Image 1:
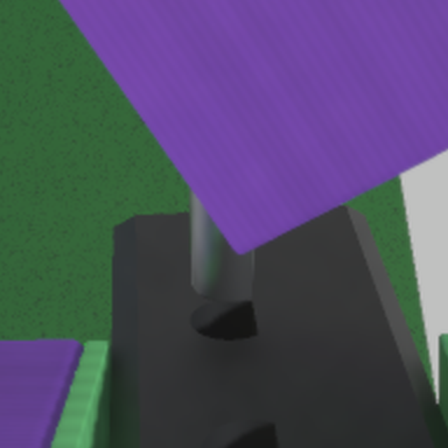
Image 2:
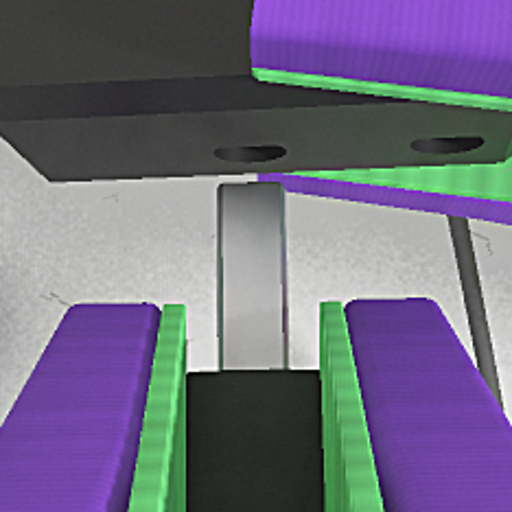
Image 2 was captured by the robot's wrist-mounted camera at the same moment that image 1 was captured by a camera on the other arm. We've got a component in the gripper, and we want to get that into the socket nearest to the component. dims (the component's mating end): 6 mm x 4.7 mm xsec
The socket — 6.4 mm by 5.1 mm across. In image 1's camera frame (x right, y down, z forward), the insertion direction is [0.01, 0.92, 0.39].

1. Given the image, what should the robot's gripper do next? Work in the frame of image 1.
Twist the component 6° counterclockwise, as seen from its rear end. Then slide it straight in.
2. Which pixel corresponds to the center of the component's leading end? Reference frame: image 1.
(230, 284)
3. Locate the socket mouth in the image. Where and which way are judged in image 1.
(230, 319)
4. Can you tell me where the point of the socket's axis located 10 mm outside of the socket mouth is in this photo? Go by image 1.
(228, 202)
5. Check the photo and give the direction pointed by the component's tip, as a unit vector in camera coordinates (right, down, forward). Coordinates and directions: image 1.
[0.01, 0.92, 0.39]
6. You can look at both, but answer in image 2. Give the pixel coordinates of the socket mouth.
(250, 152)
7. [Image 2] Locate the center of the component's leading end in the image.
(250, 186)
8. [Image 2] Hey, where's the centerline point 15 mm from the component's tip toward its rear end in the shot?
(253, 363)
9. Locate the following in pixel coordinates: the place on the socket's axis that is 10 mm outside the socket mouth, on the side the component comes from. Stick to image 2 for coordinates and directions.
(251, 266)
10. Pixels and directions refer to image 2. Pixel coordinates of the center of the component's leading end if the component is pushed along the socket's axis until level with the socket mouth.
(250, 152)
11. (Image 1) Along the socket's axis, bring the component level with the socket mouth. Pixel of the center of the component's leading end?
(231, 319)
